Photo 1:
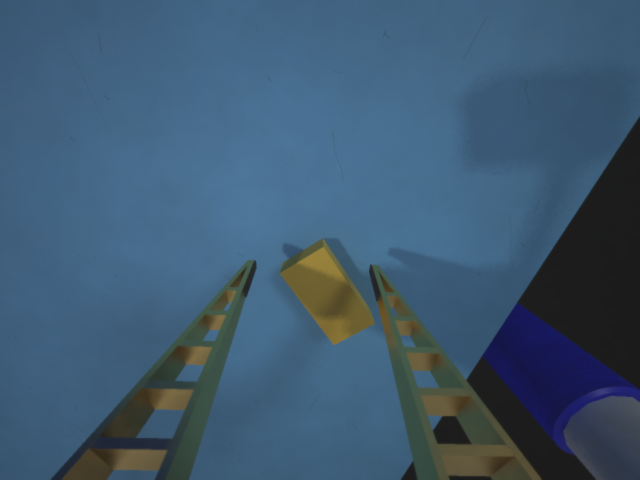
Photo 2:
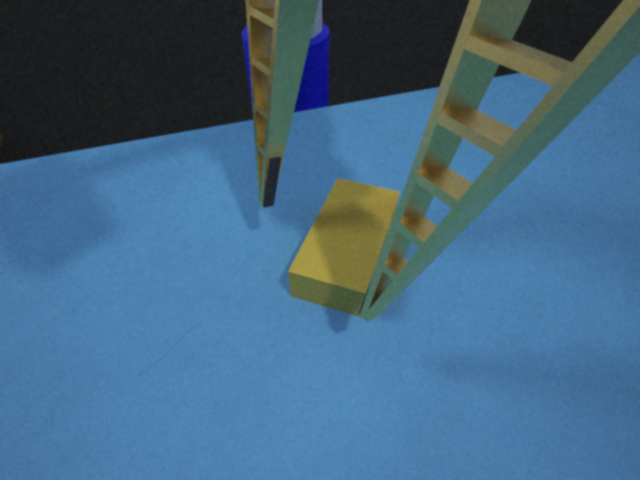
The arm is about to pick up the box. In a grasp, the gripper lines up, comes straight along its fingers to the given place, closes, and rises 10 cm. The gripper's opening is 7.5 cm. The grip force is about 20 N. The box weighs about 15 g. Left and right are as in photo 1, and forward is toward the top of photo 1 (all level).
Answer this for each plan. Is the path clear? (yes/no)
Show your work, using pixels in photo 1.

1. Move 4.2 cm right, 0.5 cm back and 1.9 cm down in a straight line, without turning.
Path of the gripper's tip: [313, 265] to [370, 261]
Height above the table: 3.5 cm to 1.6 cm
After 3.5 cm, a finger hits the box at [305, 264].
Answer: no
